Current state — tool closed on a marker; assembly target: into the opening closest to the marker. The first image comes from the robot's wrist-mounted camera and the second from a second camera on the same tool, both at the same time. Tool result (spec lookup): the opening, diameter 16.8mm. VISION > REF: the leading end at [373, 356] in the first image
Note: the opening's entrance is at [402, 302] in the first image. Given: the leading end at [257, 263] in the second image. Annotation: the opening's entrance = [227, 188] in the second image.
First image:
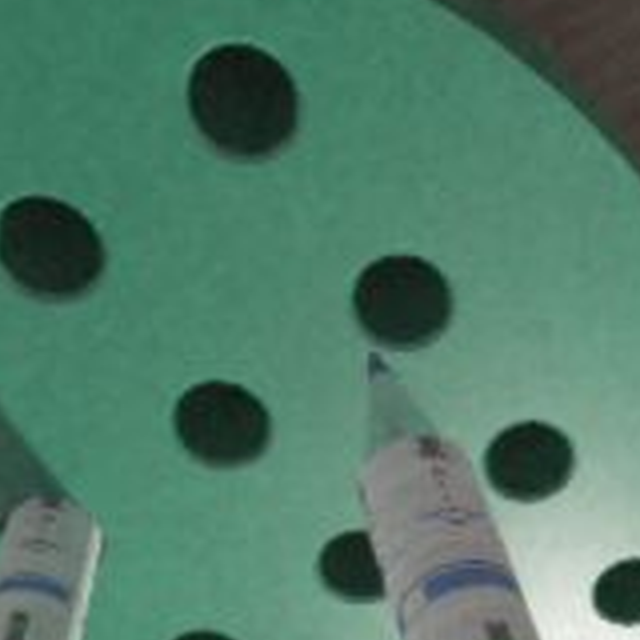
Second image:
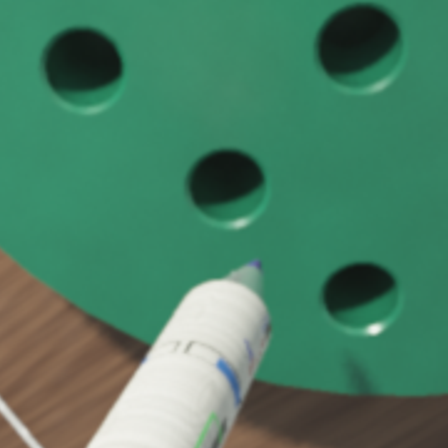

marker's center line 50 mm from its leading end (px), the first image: [450, 581]
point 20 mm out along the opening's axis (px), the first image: [408, 357]
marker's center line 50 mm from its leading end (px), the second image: [197, 374]
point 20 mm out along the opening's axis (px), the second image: [224, 226]
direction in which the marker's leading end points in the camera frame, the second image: [0.31, -0.40, 0.86]
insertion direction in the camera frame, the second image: [0.12, -0.49, 0.86]
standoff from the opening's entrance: 29.4 mm
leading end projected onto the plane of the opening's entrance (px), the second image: [258, 204]
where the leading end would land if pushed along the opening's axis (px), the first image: [367, 274]

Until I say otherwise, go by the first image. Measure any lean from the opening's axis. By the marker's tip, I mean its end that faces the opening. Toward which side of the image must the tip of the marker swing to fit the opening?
Right

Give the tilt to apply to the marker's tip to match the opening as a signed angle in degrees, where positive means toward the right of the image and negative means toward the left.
+9°

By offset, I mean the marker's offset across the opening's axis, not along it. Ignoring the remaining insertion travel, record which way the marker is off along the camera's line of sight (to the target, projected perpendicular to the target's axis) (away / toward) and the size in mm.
Toward, 5.4 mm

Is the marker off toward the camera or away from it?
toward

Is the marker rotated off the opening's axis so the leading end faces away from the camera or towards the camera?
towards

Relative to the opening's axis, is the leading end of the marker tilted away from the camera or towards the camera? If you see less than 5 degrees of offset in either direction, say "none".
towards

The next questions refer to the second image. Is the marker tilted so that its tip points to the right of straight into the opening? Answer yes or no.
yes

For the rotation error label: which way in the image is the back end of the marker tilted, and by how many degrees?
Left, 11°

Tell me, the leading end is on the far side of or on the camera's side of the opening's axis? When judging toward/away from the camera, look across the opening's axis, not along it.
far side

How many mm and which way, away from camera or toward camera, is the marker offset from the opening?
3.5 mm away from the camera.
